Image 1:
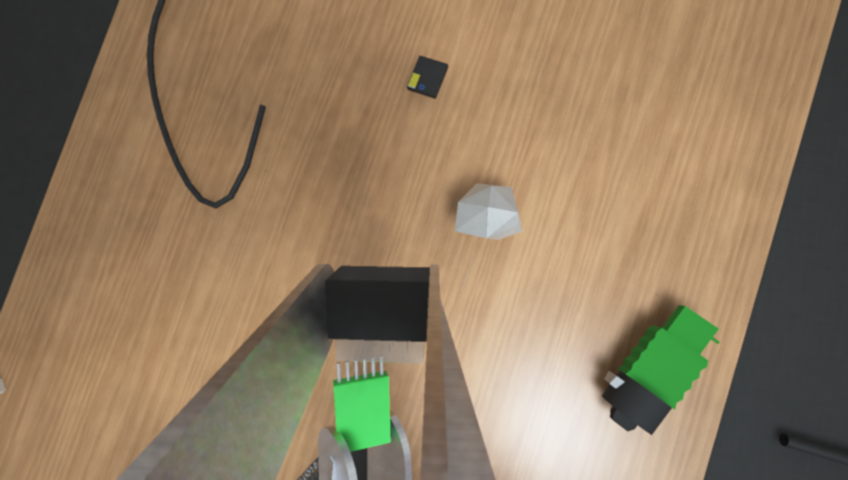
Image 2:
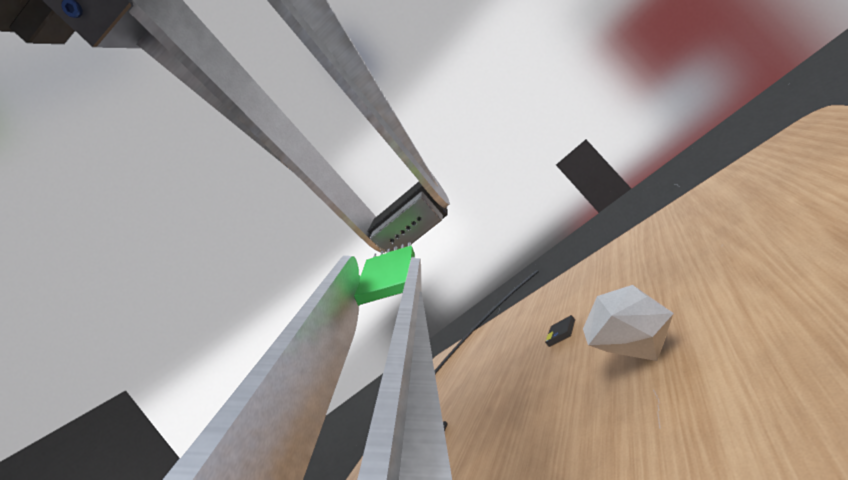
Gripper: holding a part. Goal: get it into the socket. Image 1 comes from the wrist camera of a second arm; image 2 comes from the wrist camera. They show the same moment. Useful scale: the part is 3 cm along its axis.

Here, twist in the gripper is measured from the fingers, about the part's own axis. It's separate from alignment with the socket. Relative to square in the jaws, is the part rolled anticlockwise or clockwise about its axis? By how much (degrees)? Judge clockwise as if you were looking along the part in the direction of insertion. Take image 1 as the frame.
19° anticlockwise

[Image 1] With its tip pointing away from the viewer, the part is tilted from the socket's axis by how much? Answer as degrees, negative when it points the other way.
-3

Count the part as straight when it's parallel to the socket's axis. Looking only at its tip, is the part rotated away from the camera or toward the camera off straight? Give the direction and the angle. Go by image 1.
Toward the camera, 3°
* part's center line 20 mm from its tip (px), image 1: [362, 417]
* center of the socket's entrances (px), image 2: [405, 230]
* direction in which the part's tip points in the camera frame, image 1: [0.00, -0.97, -0.24]
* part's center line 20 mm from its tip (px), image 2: [386, 276]
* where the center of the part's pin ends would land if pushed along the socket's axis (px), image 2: [393, 245]

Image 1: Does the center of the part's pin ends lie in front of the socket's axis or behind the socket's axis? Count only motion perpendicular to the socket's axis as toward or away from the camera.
behind

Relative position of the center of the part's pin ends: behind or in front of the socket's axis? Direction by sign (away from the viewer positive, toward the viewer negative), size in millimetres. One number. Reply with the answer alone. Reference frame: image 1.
3.2
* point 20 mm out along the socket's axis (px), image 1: [384, 414]
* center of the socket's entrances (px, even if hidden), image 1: [382, 352]
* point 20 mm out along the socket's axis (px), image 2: [399, 251]

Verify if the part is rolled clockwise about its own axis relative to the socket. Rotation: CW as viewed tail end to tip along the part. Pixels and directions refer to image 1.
yes
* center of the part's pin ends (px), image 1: [360, 359]
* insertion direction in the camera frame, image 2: [0.04, -0.35, 0.94]
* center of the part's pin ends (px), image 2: [392, 249]
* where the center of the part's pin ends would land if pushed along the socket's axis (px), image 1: [359, 349]

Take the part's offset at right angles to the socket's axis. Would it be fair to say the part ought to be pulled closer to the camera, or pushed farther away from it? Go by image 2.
pulled

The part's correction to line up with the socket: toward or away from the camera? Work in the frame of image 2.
Toward

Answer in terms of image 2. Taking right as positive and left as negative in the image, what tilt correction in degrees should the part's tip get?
2°

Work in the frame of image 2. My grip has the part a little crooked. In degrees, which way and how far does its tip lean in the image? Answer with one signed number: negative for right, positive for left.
2°

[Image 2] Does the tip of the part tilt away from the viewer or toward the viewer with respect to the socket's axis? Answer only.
toward
